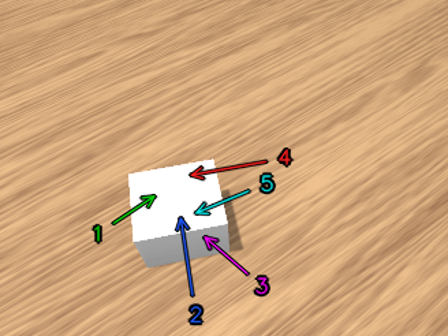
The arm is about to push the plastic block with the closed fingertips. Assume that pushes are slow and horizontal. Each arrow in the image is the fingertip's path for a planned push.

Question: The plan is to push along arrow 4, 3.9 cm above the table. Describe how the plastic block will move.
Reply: It slides, and turns counterclockwise by about 20° (seen from above).
